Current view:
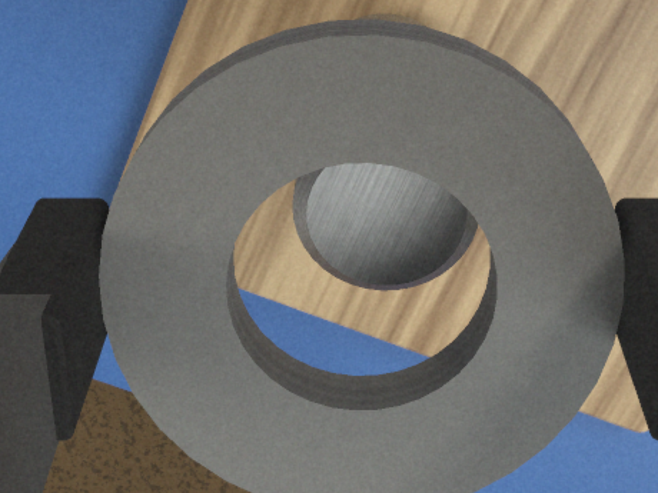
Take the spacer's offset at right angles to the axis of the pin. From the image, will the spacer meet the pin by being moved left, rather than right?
No
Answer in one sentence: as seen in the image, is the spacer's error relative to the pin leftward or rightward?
Its error is leftward.
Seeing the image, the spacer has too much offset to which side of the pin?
The left
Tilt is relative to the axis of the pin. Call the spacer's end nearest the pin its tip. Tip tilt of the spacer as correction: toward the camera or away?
As correction, the tip should be tilted 5.2° toward the camera.
